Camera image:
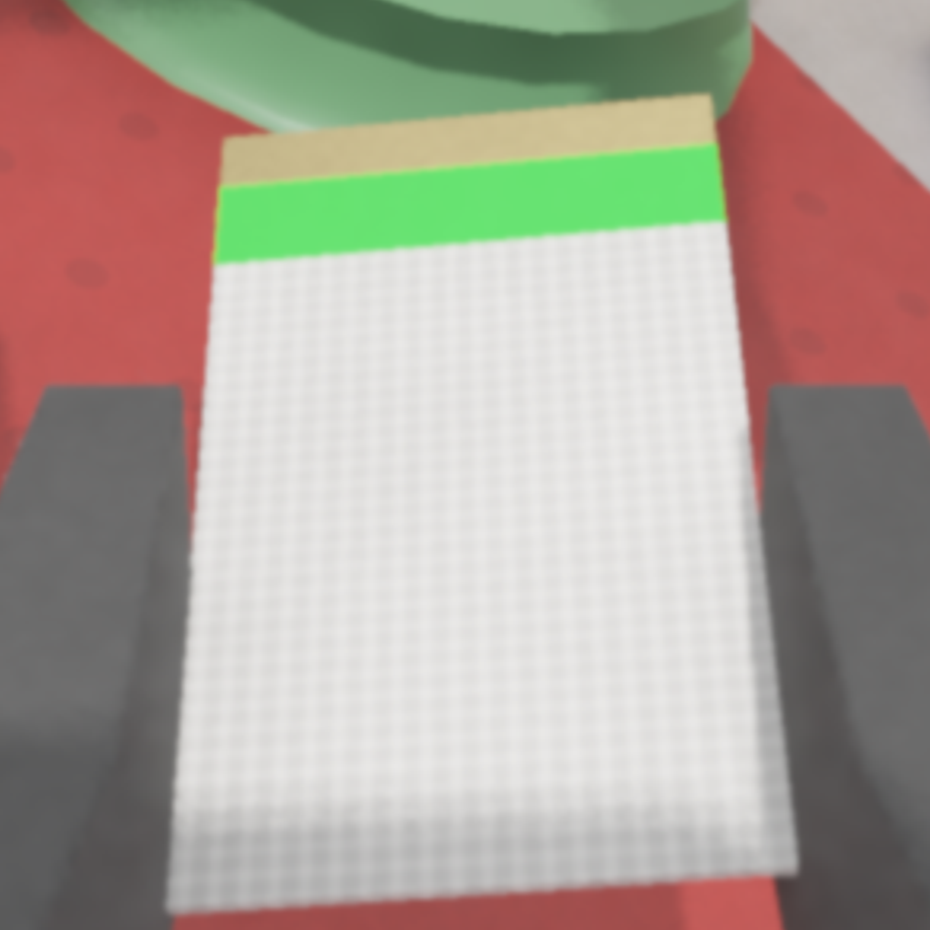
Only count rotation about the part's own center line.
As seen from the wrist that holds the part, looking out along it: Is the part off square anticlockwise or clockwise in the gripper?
Anticlockwise
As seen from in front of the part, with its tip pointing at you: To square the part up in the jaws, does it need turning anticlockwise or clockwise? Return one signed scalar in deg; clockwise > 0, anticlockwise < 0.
-7
